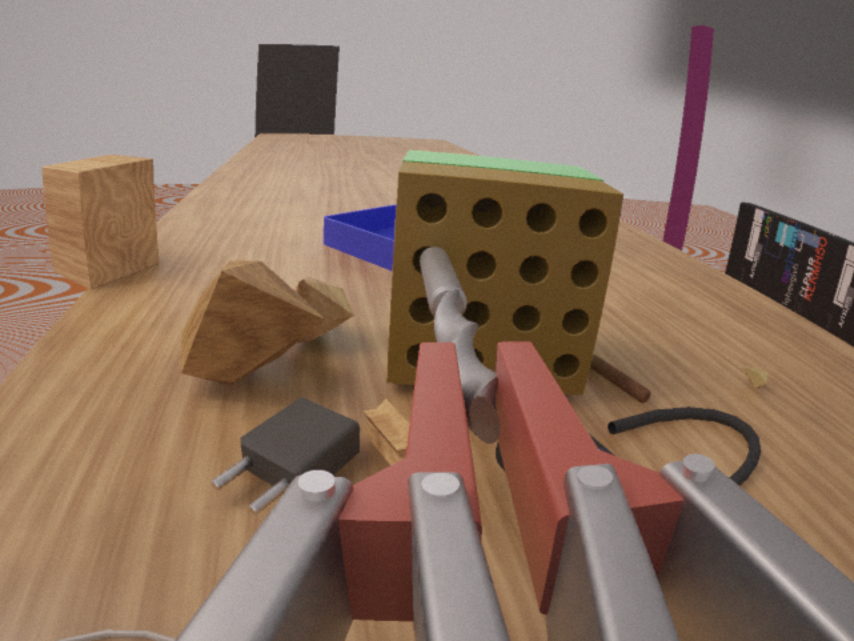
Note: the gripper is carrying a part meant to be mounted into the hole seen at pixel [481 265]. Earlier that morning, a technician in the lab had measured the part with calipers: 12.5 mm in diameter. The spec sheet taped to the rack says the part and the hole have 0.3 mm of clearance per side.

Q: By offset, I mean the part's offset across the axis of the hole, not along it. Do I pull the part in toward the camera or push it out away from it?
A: Push it out away from the camera, 5.0 mm.
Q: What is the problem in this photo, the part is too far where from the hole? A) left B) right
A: A
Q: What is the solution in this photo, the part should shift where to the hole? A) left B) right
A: B
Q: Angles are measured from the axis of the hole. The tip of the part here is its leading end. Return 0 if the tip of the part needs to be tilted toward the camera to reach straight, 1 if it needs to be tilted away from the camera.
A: 0
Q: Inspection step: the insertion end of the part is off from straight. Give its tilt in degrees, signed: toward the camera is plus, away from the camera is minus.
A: -3°
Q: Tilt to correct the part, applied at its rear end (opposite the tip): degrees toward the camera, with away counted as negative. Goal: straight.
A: -3°
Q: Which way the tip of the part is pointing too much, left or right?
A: It points too much to the left.
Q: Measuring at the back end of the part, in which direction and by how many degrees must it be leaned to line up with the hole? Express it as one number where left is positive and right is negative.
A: +6°
